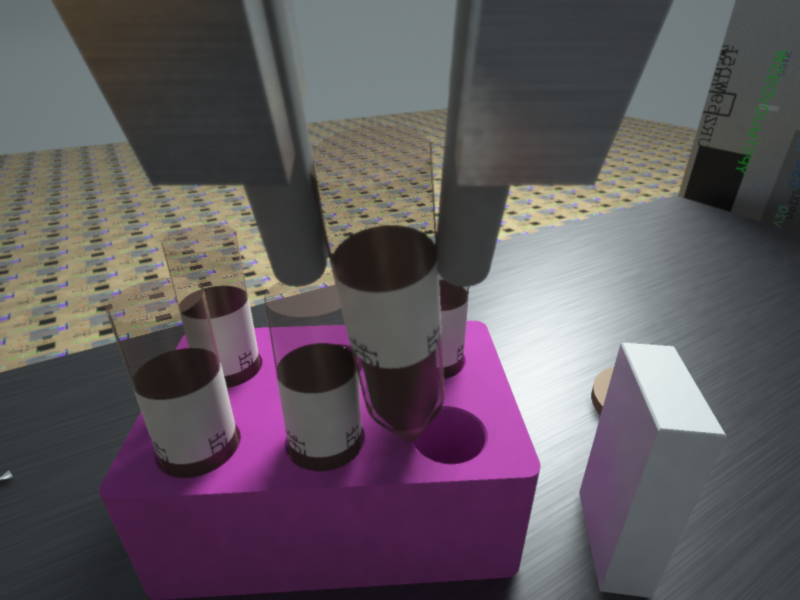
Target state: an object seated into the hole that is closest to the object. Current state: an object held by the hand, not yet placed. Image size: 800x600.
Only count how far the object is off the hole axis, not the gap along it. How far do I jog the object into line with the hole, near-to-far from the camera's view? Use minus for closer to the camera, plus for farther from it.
+2.4 mm
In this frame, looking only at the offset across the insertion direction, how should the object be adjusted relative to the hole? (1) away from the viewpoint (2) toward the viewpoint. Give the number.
1
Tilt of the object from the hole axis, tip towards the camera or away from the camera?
Away
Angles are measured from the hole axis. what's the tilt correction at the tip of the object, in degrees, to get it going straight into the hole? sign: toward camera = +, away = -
+14°
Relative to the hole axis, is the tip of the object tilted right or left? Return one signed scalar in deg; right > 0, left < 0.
4
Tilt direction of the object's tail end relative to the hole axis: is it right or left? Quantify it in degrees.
Left, 4°
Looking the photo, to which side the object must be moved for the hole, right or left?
Right
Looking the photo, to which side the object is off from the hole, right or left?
Left
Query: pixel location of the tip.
[410, 434]
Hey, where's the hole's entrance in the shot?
[448, 433]
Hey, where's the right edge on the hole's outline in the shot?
[485, 435]
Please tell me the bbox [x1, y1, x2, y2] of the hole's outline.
[411, 407, 485, 462]
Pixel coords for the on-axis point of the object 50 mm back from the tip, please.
[396, 340]
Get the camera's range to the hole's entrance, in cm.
18.2 cm
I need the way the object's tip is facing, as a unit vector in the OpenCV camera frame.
[0.09, 0.72, 0.69]
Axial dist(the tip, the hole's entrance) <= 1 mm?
Yes
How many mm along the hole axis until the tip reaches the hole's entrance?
0.9 mm
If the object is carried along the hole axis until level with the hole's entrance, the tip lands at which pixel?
[410, 436]
